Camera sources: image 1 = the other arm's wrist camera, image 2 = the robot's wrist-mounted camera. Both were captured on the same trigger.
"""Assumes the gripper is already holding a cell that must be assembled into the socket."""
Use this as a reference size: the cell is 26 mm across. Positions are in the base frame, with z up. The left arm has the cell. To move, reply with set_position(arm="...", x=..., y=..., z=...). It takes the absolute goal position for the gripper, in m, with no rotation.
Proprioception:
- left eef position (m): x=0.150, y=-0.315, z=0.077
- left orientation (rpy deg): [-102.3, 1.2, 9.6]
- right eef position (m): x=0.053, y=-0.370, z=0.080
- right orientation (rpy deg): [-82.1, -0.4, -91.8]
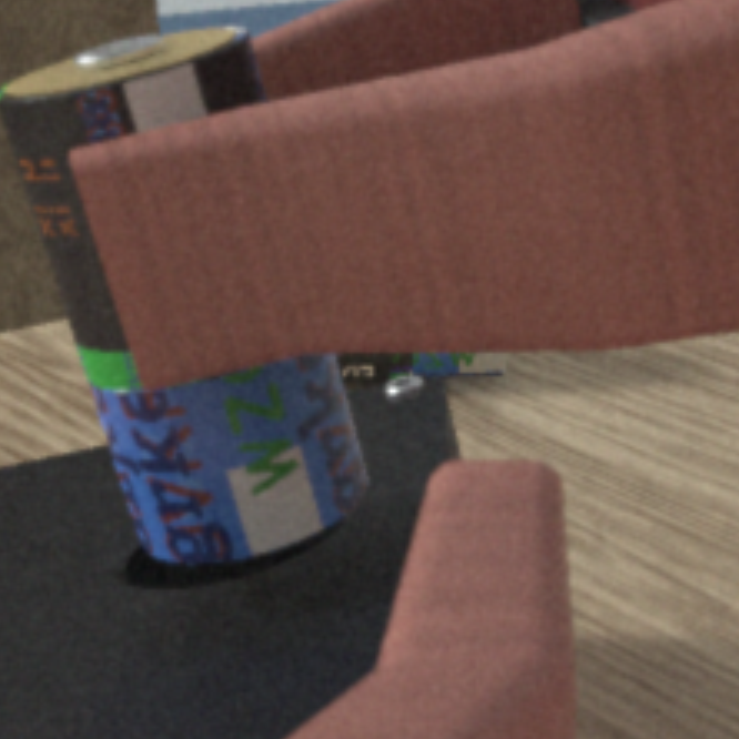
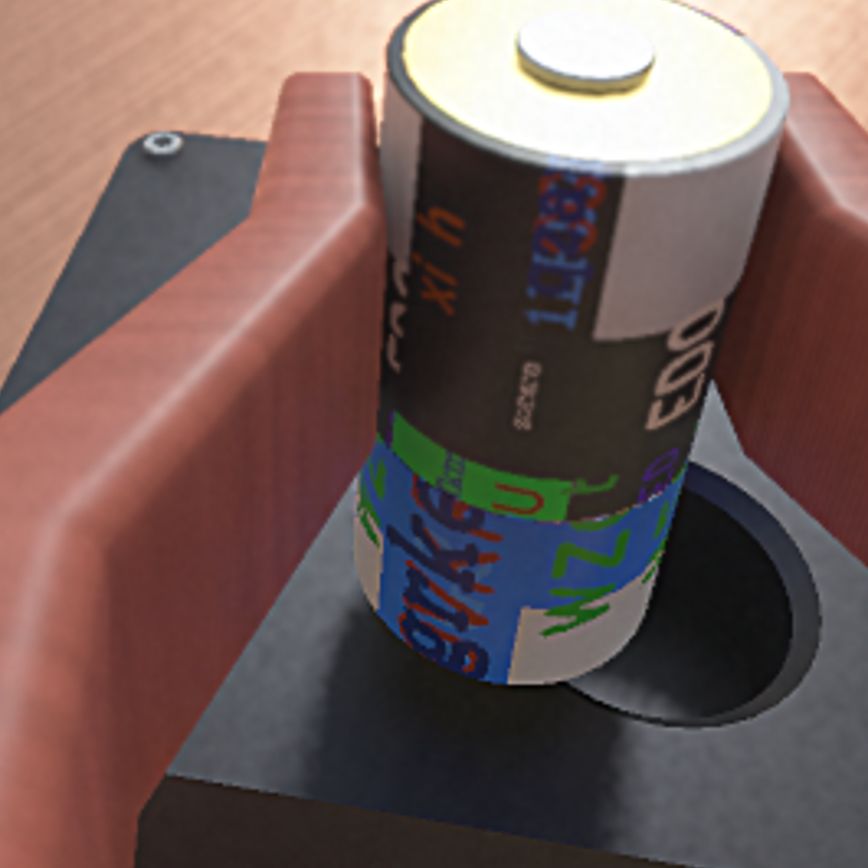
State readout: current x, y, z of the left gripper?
x=0.150, y=-0.315, z=0.077
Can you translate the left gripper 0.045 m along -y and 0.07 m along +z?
set_position(arm="left", x=0.150, y=-0.360, z=0.147)
